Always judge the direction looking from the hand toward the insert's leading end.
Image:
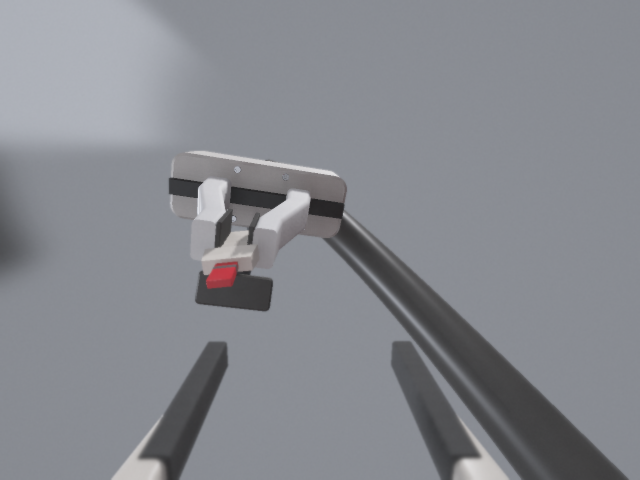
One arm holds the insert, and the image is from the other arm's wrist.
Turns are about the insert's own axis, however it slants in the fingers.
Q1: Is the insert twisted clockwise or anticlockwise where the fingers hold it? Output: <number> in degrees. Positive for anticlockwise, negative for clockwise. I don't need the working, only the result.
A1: -13.4
